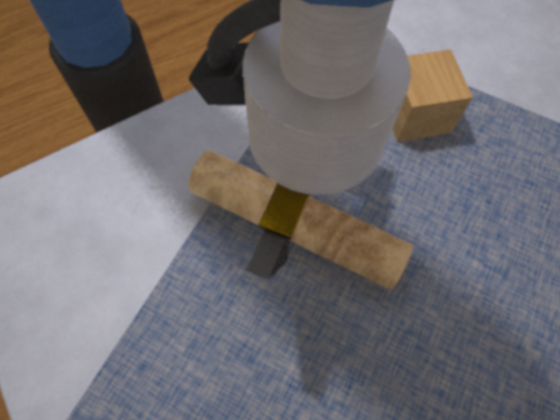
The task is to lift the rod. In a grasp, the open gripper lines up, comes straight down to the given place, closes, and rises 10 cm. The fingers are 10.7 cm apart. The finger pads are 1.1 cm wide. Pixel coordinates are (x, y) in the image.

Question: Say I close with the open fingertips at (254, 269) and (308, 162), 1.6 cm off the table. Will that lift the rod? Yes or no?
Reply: Yes
